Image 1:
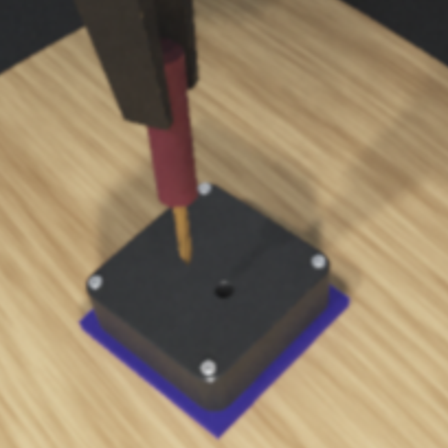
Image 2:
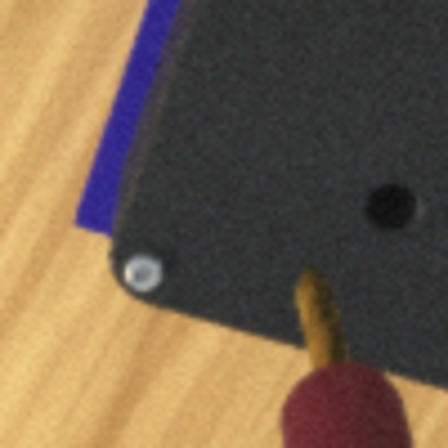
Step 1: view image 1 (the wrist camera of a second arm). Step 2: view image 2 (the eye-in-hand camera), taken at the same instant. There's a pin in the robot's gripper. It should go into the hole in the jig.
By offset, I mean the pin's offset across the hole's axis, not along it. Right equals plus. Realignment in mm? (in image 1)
11.3 mm

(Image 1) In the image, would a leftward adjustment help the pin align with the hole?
No

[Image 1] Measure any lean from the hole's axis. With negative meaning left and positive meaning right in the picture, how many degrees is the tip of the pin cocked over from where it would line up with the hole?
-2°

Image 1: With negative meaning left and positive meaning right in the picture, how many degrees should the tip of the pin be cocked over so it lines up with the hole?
2°

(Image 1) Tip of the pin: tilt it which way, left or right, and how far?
2° to the right

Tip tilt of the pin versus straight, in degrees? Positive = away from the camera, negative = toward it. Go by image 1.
-4°

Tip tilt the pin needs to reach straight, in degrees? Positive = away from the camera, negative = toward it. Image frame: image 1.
+4°

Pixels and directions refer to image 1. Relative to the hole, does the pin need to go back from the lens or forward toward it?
Back from the lens, 6.9 mm.

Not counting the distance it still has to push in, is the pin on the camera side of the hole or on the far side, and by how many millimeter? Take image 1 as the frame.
On the camera side, 6.9 mm.

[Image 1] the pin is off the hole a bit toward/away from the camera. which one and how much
toward, 6.9 mm
